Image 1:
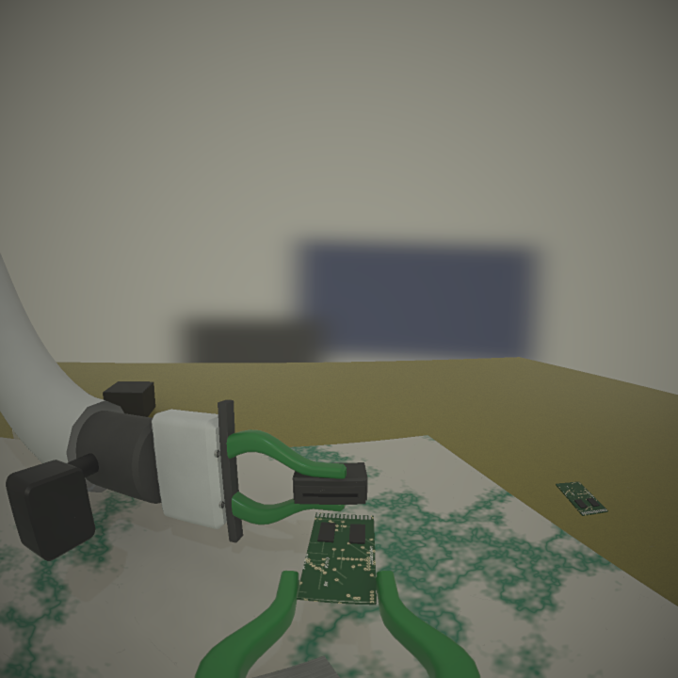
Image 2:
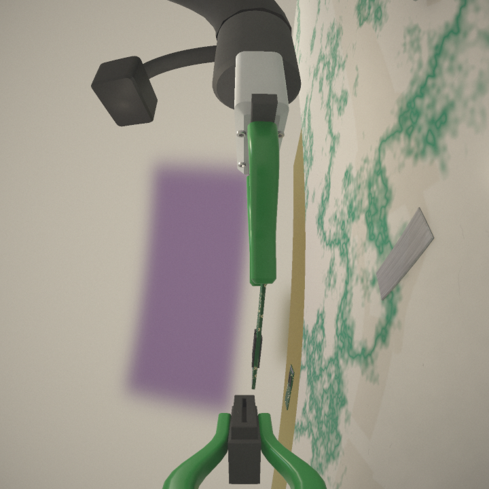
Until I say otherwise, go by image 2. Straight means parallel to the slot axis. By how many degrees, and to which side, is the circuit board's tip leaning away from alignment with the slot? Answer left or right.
5 degrees, left
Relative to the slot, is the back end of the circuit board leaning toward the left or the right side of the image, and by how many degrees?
Toward the right side, 5 degrees
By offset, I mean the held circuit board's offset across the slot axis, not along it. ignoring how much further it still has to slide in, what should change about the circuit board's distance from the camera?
make it closer
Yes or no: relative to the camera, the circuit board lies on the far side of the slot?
Yes
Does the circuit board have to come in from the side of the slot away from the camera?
Yes
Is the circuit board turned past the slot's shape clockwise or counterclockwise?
clockwise
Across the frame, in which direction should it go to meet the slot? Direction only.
left
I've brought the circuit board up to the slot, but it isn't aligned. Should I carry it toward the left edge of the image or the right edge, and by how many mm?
The left edge, 4.4 mm
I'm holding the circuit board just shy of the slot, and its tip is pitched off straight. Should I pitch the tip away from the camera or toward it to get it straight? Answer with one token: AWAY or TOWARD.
TOWARD
